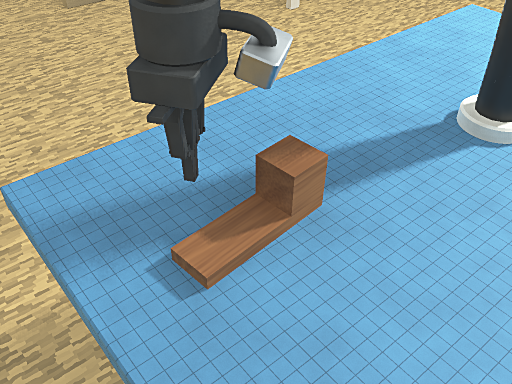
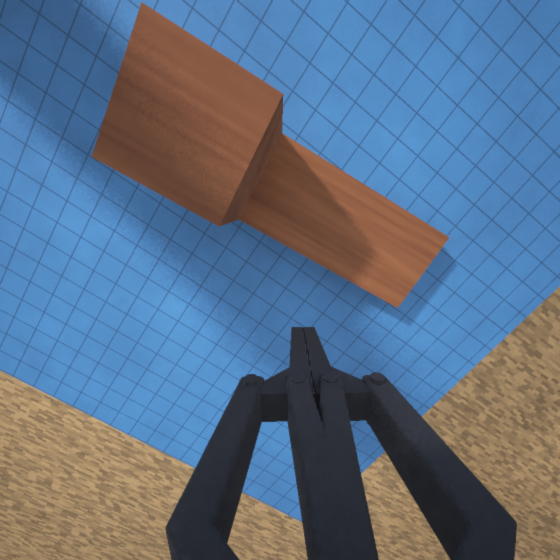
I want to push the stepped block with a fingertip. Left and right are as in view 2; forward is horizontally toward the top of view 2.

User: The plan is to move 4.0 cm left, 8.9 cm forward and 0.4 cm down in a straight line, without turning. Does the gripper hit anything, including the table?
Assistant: Yes
